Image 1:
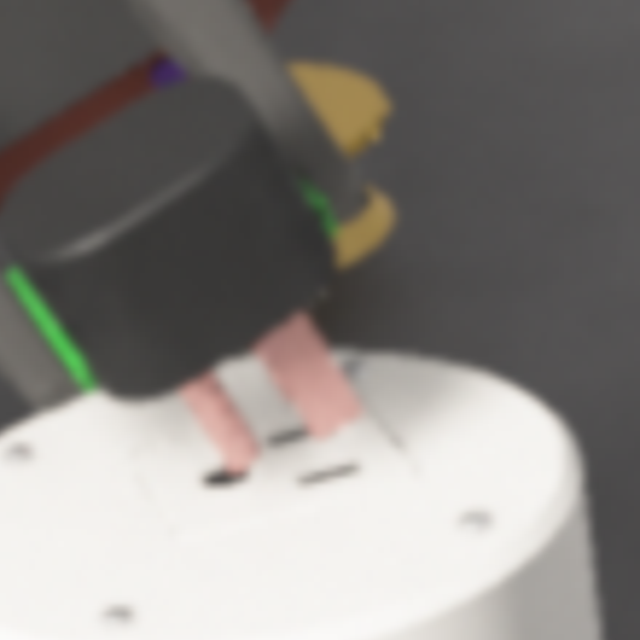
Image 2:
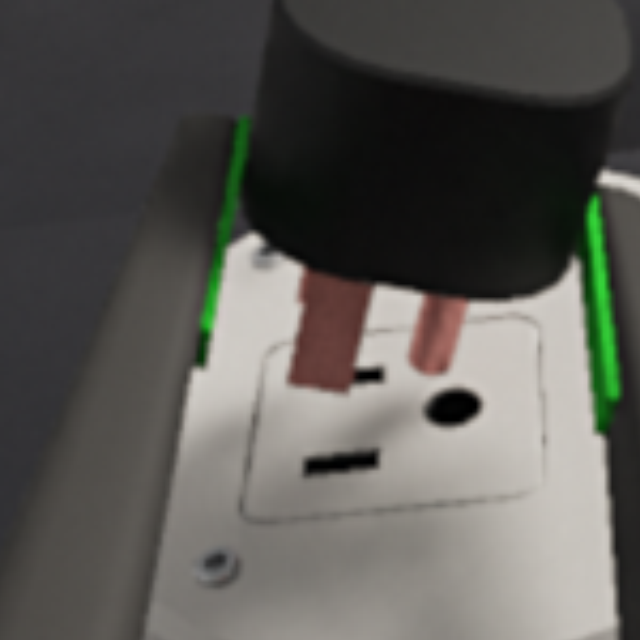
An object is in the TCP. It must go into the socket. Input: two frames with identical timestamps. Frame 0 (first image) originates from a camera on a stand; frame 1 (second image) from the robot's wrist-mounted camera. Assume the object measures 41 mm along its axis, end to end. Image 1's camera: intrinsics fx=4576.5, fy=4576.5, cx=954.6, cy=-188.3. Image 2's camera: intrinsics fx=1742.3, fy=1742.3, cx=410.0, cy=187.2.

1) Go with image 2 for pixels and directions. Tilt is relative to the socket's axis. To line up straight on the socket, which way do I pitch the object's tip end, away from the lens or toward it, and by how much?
Toward the lens, 4°
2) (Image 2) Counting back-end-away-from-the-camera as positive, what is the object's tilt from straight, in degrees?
-4 degrees
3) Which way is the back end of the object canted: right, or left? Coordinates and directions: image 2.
It's canted right.
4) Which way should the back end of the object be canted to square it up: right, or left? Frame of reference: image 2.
It should be canted left.
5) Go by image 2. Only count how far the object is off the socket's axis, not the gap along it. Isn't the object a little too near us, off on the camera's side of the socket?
No
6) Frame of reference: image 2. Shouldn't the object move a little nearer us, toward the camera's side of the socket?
Yes
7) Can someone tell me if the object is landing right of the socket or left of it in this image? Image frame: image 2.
It's landing left of it.
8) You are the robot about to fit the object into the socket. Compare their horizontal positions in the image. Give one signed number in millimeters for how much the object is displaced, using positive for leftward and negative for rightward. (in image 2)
+1 mm
